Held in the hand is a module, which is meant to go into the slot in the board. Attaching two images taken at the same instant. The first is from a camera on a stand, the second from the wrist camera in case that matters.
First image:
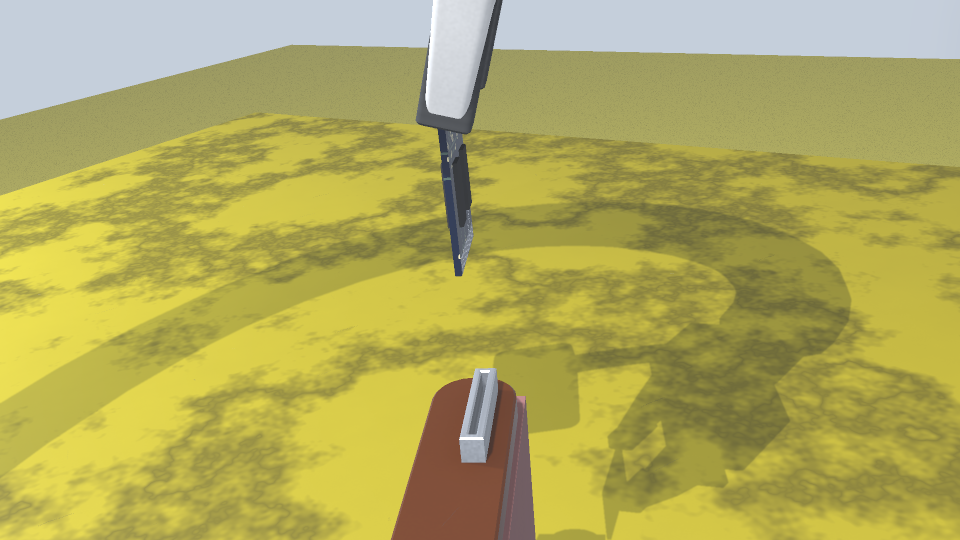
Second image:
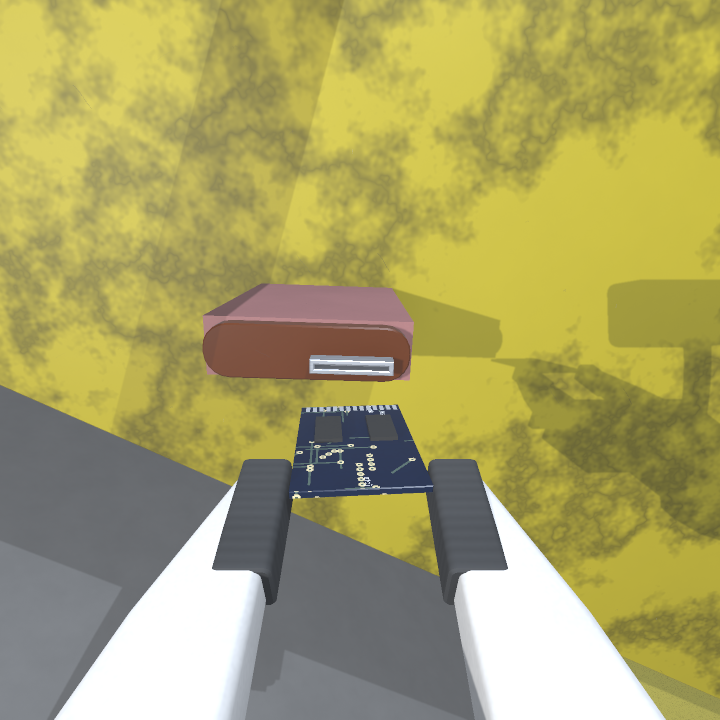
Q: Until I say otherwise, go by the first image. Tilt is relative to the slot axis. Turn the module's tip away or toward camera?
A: away
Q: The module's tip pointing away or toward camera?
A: toward
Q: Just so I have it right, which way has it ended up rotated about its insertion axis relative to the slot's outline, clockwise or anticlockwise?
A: Anticlockwise
